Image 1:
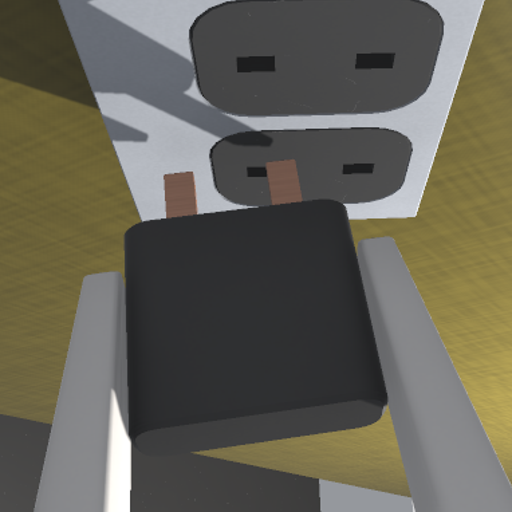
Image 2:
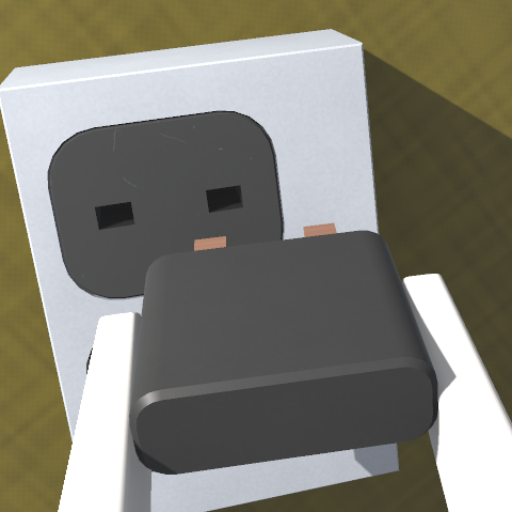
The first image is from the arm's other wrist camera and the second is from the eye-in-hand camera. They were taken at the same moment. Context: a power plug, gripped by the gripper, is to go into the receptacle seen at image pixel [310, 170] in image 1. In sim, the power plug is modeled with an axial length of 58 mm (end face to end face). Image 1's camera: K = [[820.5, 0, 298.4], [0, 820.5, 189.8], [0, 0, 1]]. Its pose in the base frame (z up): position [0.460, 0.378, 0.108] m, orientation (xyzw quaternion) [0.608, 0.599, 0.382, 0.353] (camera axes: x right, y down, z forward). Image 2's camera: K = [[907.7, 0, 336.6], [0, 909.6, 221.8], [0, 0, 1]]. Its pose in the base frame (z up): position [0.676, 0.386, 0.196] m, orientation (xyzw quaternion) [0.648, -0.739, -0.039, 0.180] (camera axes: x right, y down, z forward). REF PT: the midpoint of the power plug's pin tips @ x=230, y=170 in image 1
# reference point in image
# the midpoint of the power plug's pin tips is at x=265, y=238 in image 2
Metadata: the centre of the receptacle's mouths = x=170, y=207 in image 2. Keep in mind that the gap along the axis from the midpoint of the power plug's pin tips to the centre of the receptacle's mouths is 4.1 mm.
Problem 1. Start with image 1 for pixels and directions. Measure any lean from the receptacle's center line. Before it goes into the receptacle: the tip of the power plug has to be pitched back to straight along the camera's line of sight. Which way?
Toward the lens

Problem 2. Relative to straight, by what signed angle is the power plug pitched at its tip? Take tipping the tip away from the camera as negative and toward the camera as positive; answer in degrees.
-9°

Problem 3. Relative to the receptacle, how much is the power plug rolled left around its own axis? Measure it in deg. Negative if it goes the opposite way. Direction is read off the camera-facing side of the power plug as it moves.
0

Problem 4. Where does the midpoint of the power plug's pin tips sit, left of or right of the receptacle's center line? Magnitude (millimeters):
17.9 mm left

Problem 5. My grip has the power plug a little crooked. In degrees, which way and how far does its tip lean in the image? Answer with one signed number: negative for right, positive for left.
6°

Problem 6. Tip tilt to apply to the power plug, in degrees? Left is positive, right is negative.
-6°

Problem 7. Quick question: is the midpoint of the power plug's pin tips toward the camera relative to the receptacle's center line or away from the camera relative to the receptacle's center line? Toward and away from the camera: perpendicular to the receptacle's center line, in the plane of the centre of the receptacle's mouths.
toward

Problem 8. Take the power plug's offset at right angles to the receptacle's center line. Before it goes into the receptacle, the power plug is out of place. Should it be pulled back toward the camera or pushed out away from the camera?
Pushed out
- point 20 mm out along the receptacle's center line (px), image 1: x=314, y=250
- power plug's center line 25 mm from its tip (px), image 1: x=242, y=269
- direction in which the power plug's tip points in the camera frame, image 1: [-0.14, -0.80, 0.58]
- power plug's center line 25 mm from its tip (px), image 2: x=273, y=303
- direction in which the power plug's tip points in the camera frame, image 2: [-0.13, -0.45, 0.89]
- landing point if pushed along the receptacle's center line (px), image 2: x=262, y=232
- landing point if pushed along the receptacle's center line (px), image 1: x=230, y=154
